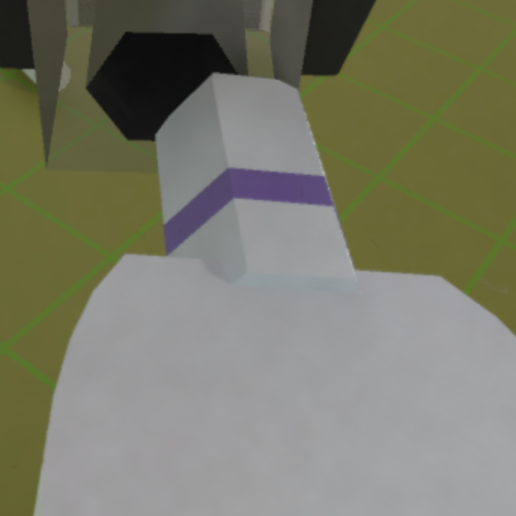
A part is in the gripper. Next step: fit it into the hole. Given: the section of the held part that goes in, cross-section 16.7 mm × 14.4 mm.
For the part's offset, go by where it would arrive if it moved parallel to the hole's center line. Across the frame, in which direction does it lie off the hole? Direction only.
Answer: right
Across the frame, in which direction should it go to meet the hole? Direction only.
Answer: left
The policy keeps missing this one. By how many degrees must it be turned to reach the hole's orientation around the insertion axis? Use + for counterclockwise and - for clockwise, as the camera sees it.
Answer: 9.4°
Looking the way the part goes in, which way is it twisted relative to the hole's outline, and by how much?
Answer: Clockwise, 9.4°
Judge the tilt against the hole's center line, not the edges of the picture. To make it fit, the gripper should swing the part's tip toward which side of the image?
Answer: Right
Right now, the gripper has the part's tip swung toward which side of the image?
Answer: Left
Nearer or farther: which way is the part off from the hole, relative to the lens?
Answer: Farther
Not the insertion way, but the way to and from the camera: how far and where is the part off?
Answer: 1.9 mm too far from the camera
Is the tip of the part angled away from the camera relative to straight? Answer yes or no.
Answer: yes
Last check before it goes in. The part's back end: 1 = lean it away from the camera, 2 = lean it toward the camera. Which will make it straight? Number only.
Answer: 1
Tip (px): [233, 121]
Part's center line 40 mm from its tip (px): [307, 485]
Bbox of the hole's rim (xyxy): [90, 32, 245, 142]
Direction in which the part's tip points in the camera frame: [-0.07, -0.65, 0.76]
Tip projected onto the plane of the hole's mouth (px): [232, 102]
